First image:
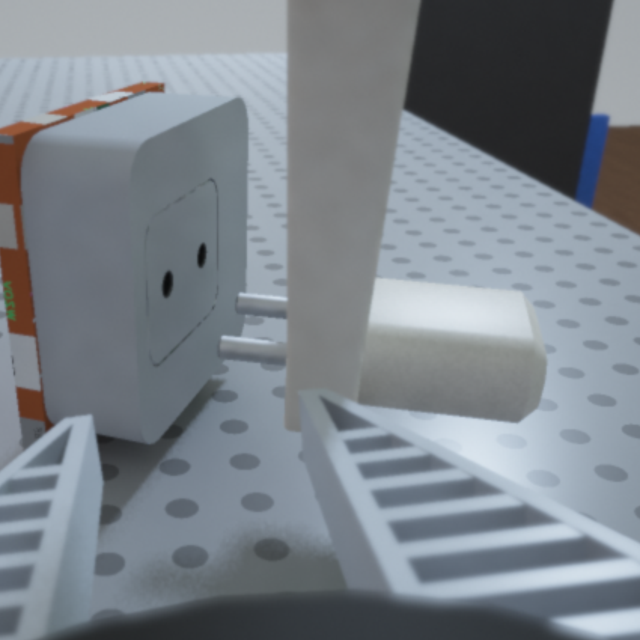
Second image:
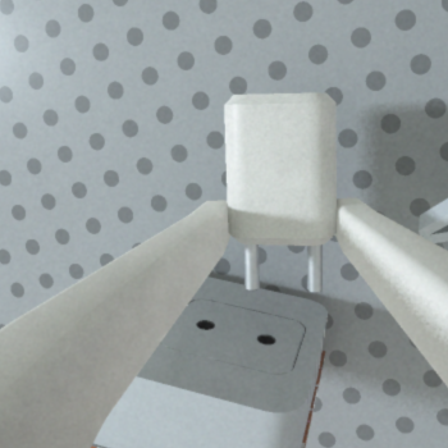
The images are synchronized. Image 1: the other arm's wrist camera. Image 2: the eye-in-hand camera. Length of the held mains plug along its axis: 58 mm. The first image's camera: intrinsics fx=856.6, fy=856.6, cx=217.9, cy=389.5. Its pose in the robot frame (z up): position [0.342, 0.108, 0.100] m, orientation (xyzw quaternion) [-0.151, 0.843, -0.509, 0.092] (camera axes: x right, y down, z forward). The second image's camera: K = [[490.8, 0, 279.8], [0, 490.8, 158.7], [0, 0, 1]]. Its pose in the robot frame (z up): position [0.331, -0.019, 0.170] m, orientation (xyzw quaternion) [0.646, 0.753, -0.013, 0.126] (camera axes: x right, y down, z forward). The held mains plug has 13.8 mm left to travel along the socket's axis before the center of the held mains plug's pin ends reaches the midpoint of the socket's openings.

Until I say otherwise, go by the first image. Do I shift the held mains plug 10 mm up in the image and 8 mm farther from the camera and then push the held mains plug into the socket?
No. Swing the held mains plug's rear end 9° closer to the camera, pivoting on its tip. Roll it 4° clockwise, as seen from its rear end. Then make that move, and guide it straight in.
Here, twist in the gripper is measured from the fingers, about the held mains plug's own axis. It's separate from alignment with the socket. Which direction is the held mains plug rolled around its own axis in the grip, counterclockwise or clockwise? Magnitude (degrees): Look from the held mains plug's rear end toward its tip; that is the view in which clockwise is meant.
8° clockwise
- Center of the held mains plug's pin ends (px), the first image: (228, 324)
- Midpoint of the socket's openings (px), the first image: (185, 269)
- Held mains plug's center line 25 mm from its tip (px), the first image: (355, 337)
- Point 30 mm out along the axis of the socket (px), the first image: (324, 286)
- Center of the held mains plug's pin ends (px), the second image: (283, 289)
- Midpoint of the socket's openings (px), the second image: (235, 332)
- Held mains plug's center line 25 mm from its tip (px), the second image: (282, 207)
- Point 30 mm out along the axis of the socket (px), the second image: (248, 236)
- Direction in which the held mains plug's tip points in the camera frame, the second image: [0.02, 0.99, 0.11]
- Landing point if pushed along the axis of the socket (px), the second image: (277, 331)
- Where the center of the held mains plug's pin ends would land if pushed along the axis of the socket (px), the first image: (164, 314)
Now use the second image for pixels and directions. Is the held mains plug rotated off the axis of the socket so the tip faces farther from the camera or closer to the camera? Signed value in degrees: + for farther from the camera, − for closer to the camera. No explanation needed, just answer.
-4
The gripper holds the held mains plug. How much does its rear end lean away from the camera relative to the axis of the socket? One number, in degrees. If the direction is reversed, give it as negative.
4
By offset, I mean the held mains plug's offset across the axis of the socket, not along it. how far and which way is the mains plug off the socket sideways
12 mm right
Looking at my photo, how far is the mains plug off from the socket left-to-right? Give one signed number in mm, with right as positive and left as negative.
+12 mm
